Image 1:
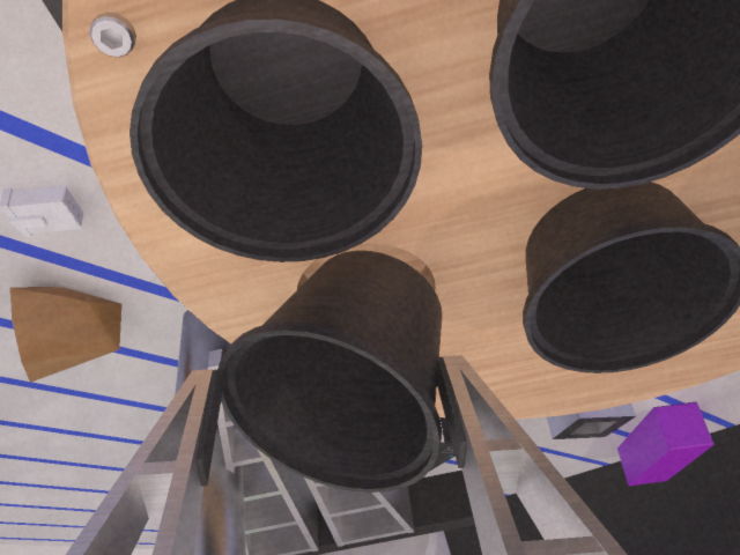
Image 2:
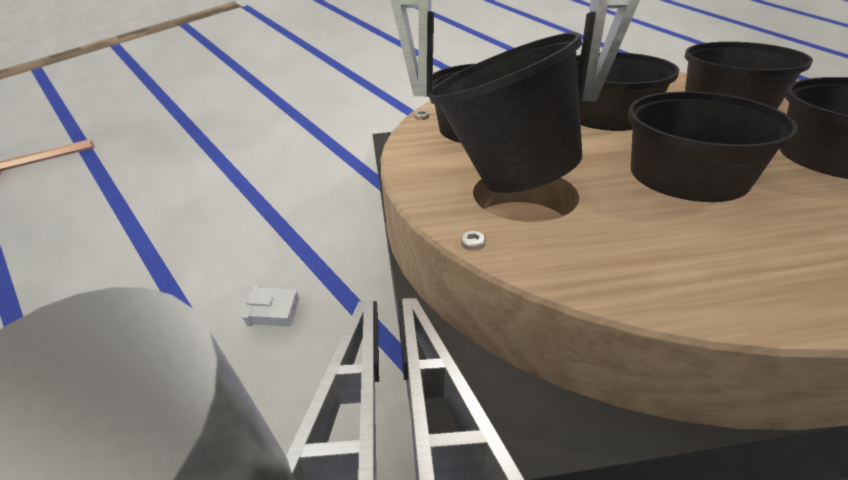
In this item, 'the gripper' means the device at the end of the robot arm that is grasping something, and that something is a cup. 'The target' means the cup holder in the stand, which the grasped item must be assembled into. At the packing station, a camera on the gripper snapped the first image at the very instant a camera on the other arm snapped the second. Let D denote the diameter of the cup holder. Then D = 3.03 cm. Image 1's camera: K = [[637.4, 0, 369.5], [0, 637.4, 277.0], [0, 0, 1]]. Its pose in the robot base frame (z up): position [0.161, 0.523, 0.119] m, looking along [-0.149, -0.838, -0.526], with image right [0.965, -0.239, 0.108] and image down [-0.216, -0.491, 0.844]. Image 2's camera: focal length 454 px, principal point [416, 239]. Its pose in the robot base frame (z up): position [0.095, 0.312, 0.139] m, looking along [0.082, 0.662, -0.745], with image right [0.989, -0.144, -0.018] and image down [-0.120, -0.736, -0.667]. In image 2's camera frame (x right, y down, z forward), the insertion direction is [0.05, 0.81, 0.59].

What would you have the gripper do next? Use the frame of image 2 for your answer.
Tilt the cup's rear end 21.2° right and 4.4° toward the camera, pivoting on its leading end. Move the cup 1.2 mm left and 3.3 mm toward the camera. Then guide it straight in.
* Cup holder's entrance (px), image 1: [366, 294]
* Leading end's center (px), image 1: [375, 306]
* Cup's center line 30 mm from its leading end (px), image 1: [324, 416]
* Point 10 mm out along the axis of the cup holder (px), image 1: [368, 329]
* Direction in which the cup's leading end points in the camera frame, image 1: [0.30, -0.60, 0.74]
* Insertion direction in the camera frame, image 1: [-0.05, -0.72, 0.69]
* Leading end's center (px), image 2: [532, 168]
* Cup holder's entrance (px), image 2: [525, 193]
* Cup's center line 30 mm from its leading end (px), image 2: [500, 66]
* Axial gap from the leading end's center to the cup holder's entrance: 6.3 mm
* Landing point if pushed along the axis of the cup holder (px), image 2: [529, 187]
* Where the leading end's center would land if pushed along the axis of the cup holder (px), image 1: [373, 284]
